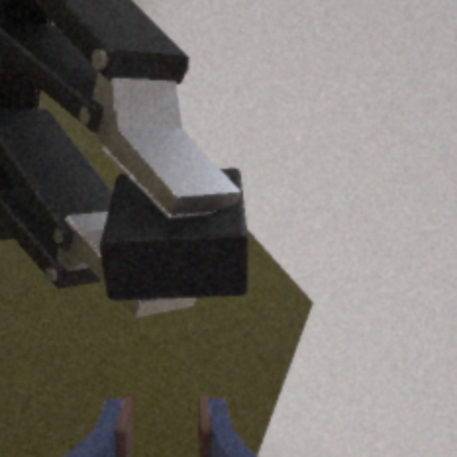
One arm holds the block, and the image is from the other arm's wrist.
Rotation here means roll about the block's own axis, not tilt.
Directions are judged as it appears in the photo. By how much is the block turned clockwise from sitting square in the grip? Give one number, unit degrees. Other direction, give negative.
-22
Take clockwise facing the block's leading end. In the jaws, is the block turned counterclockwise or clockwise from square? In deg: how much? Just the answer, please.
counterclockwise, 22°
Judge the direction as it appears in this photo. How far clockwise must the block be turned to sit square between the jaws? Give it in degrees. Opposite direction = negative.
22
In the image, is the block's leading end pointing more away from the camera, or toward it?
toward
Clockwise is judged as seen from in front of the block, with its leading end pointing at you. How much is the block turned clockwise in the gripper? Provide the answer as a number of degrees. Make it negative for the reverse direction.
-22
